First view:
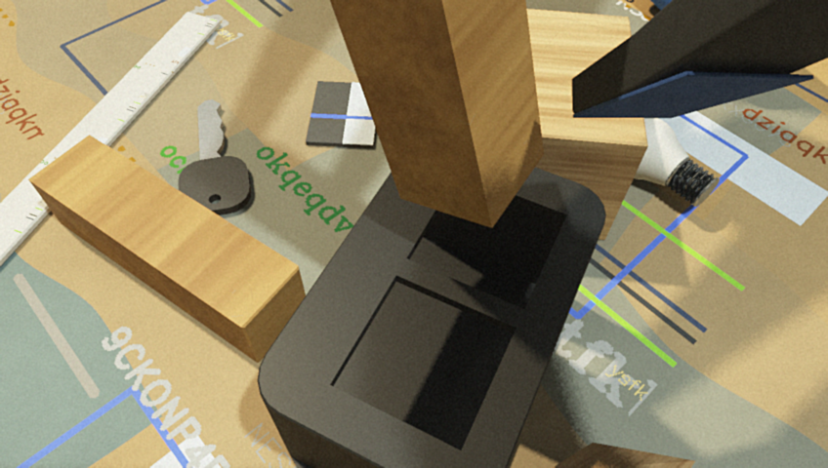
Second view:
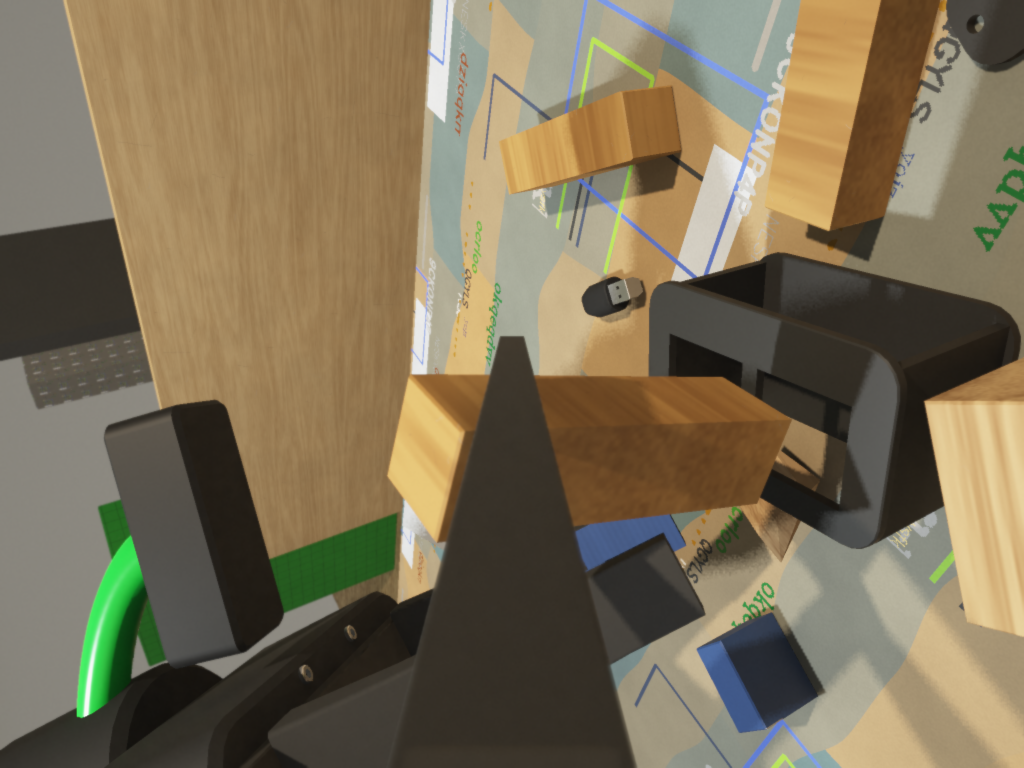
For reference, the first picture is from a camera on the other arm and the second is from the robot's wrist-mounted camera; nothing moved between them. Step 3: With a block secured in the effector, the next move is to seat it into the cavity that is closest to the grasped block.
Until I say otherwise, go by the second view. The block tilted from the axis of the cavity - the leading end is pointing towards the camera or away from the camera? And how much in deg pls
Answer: 11 degrees away
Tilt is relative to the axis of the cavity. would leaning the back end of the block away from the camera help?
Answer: yes
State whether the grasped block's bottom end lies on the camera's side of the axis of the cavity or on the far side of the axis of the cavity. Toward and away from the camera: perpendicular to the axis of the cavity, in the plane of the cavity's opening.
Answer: Camera's side
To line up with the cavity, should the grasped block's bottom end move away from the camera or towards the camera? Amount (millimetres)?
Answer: 3 mm away
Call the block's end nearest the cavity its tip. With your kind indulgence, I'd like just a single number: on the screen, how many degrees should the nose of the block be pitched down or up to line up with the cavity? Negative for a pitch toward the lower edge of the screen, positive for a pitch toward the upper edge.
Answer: +12°
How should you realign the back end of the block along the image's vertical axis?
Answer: Tilt it down
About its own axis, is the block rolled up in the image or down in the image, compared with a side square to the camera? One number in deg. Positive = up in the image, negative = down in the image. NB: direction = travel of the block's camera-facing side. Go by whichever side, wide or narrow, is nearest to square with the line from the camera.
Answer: -31
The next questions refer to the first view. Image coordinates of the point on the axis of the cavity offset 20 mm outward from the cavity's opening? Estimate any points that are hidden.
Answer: [499, 181]
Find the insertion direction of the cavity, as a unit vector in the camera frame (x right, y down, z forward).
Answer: [-0.02, 0.58, 0.81]
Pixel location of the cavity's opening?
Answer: [488, 235]
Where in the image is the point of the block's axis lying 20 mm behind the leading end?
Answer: [454, 102]
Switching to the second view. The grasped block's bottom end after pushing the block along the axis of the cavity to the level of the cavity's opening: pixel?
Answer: [795, 416]
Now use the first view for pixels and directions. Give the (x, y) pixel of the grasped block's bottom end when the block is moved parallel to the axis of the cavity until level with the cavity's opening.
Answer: [465, 229]
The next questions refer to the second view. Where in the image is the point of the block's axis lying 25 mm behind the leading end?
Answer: [665, 442]
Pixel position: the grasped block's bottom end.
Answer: [741, 439]
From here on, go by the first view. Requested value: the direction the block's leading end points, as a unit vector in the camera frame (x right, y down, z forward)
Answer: [0.23, 0.67, 0.71]
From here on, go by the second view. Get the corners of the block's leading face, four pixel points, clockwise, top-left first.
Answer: [725, 380], [790, 420], [757, 500], [696, 455]
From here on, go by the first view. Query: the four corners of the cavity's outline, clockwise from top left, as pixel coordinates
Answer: [458, 172], [567, 214], [524, 309], [406, 258]
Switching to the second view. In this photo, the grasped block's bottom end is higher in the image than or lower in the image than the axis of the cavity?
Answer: Higher
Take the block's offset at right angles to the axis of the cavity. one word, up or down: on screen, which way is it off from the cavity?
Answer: up
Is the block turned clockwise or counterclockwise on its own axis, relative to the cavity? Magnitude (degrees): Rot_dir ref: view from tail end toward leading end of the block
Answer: 7 degrees clockwise
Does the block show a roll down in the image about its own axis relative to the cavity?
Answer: Yes
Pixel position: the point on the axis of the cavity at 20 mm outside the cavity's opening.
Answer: [739, 462]
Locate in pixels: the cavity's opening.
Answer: [796, 438]
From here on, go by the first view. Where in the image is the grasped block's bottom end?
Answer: [472, 178]
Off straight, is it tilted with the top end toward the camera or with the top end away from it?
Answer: Top away
